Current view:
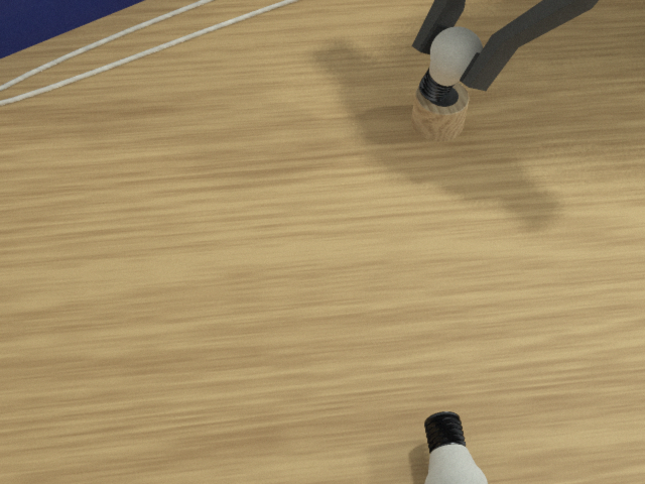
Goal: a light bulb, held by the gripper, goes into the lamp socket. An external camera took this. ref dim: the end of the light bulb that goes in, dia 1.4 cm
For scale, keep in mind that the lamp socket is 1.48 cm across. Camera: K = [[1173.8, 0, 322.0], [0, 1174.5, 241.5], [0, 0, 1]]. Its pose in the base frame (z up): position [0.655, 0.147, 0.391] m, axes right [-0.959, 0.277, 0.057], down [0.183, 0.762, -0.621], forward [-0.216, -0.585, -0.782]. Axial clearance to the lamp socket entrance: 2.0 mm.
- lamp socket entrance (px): (442, 95)
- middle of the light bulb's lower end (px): (432, 89)
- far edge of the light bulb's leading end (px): (435, 78)
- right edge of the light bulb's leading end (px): (446, 94)
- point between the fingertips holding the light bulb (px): (448, 68)
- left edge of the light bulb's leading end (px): (418, 85)
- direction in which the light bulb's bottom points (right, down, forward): [-0.28, 0.43, 0.86]
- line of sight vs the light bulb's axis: 40.2 degrees
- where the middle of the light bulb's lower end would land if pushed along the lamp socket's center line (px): (431, 93)
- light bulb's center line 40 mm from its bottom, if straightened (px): (444, 22)
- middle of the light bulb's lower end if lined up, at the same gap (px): (443, 91)
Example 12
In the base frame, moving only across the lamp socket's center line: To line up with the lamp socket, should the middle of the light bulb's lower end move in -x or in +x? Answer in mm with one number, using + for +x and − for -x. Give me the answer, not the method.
-4.3
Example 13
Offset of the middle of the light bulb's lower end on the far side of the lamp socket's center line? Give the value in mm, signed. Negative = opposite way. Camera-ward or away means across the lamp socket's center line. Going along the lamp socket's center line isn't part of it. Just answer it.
0.2
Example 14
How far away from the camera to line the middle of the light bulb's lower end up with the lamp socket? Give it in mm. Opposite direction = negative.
-0.2
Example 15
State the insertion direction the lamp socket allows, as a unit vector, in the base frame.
[0.00, 0.00, -1.00]
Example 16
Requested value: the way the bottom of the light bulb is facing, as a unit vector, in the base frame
[0.17, -0.25, -0.95]
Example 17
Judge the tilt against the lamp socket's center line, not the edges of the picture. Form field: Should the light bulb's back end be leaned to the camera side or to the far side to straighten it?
The back end should be leaned 8.7° to the far side.
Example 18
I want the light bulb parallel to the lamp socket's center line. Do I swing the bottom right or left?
right
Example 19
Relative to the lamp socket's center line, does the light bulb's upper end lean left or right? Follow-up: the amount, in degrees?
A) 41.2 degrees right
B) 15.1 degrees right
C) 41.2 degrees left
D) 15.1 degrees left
B
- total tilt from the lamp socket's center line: 17.4 degrees
